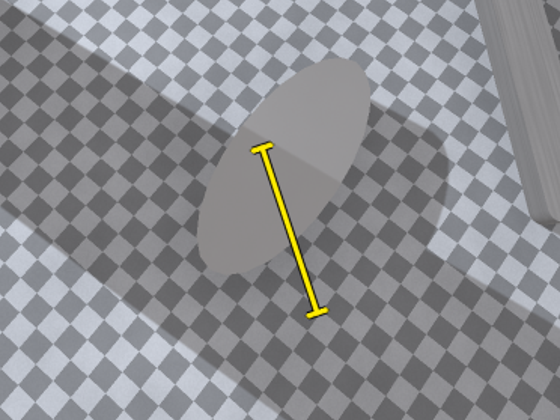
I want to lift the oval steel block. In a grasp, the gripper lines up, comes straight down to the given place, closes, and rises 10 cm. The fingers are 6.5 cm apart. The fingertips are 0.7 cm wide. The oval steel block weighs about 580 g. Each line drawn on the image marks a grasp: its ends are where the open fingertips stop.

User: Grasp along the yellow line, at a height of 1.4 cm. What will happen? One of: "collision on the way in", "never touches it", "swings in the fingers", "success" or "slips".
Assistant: collision on the way in
